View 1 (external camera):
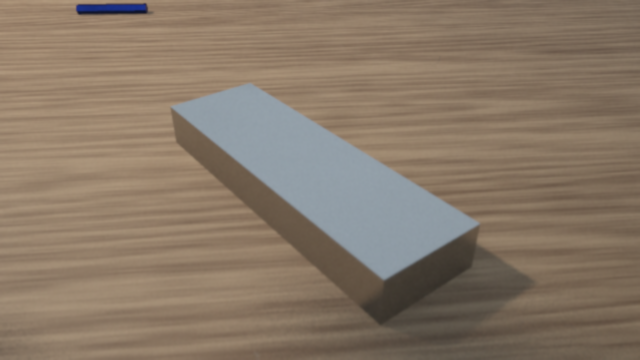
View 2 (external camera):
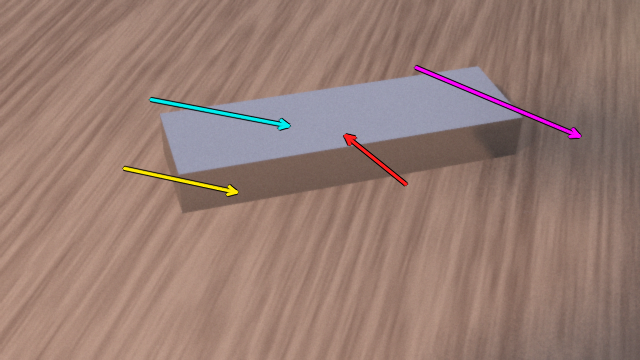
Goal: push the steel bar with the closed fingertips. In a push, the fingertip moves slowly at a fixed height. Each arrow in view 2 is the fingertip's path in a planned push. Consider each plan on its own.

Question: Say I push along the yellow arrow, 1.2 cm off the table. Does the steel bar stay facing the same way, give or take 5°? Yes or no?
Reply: No

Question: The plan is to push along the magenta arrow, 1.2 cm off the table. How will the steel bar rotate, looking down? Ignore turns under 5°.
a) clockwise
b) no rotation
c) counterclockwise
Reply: a

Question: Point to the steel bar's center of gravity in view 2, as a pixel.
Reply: (341, 134)
